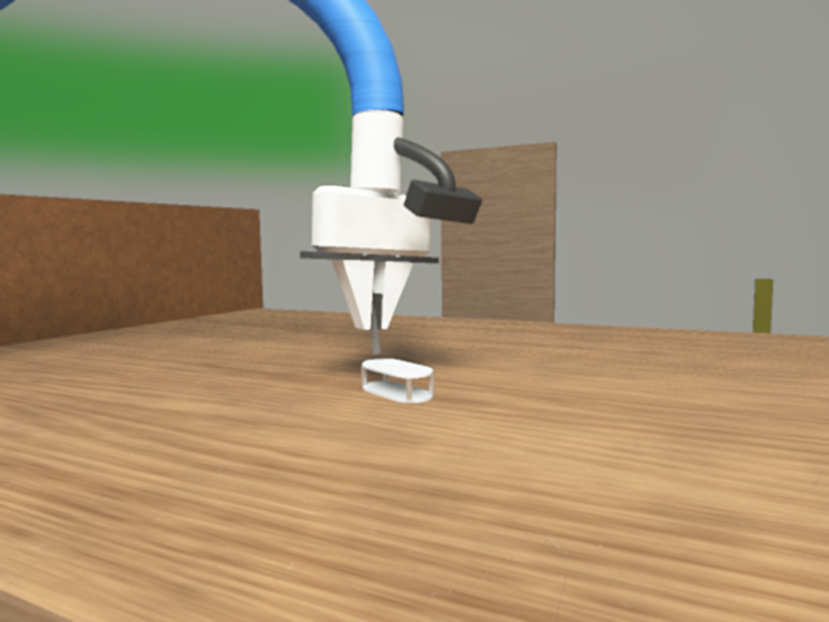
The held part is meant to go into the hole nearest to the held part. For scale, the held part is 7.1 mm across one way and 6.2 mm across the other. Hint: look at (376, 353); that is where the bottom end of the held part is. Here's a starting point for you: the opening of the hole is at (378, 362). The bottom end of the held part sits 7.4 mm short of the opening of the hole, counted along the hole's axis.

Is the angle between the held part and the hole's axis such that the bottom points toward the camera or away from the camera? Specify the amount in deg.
Unclear from this view: probably between 5.0° toward and 33.0° away. I'd look again from closer, or from another side.

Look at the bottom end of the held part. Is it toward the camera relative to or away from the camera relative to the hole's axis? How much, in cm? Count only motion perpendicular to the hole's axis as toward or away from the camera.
Can't tell exactly from this view: somewhere between 1.00 cm toward and 1.40 cm away. I'd look again from closer, or from another side.

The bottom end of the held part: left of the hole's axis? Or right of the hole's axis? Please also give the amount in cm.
0.17 cm left

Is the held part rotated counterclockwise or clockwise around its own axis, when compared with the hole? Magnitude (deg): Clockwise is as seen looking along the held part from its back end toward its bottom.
Can't tell exactly from this view: probably between 43.0° clockwise and 31.0° counterclockwise. A closer look or another angle would help.
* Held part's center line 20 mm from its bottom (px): (373, 331)
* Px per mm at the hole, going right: 1.2
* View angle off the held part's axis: 76.2°
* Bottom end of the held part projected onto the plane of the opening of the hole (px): (376, 362)
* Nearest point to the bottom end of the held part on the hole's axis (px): (378, 354)
